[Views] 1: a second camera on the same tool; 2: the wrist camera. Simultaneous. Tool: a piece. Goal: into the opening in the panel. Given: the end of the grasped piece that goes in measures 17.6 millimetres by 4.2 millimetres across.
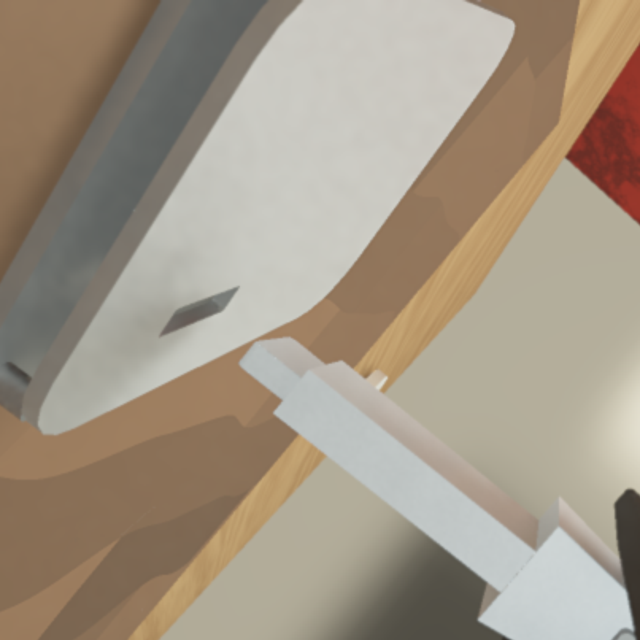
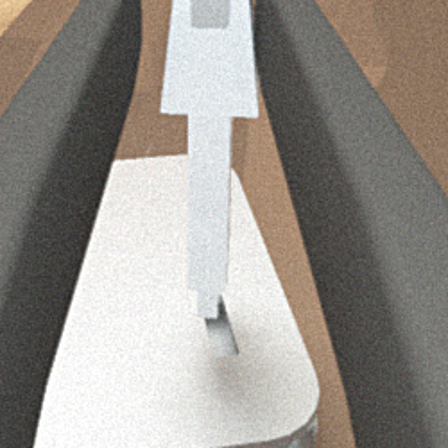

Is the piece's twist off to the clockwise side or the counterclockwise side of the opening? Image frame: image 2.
clockwise
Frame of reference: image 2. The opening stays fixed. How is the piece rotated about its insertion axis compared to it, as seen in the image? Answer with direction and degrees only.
clockwise 14 degrees
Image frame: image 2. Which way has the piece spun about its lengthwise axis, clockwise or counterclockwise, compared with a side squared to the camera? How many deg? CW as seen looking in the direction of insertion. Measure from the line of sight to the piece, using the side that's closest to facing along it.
3° clockwise
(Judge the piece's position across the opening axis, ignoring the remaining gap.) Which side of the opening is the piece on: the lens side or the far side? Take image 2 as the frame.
the lens side
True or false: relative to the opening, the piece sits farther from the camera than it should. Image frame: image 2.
False
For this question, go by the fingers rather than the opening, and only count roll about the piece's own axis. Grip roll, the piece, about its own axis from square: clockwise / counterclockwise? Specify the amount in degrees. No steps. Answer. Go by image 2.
4° clockwise
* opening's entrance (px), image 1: (201, 310)
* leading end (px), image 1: (265, 349)
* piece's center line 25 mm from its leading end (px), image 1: (399, 456)
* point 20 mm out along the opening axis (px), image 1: (310, 397)
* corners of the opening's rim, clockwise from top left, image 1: (176, 308), (241, 285), (223, 311), (157, 338)
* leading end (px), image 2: (209, 290)
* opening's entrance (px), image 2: (218, 324)
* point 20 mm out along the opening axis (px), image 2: (219, 249)
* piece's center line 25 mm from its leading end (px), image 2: (210, 191)
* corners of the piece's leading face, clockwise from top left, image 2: (202, 264), (220, 265), (216, 318), (197, 317)
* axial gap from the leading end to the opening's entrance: 11 mm
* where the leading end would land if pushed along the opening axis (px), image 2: (208, 331)
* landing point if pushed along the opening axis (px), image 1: (203, 300)
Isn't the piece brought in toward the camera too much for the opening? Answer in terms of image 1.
Yes
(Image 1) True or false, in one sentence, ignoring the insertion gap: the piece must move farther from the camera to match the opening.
True, it must move farther from the camera.
